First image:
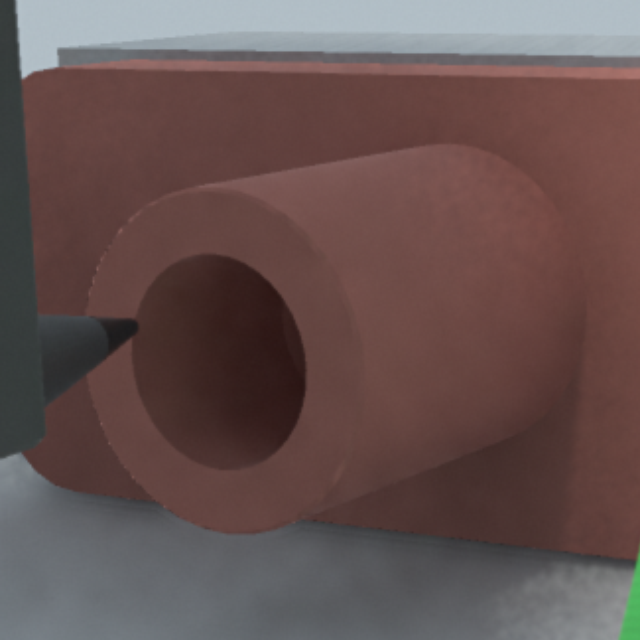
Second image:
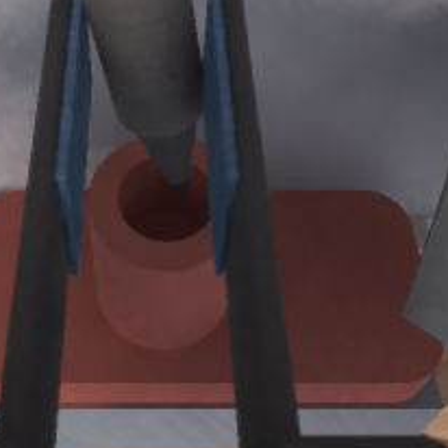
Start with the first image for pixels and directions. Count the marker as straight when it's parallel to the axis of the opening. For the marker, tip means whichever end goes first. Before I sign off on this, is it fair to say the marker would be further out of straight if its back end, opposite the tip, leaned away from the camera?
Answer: No

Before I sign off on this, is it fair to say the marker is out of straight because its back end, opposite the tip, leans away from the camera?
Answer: No

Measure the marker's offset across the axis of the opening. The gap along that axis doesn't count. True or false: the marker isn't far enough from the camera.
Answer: False

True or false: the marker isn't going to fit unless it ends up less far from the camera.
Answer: True

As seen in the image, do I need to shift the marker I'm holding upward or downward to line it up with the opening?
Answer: downward

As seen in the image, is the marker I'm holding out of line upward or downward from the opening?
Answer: upward

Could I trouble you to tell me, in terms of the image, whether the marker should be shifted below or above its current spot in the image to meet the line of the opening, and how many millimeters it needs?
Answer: Below, 5.2 mm

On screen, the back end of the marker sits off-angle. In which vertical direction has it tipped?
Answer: Down
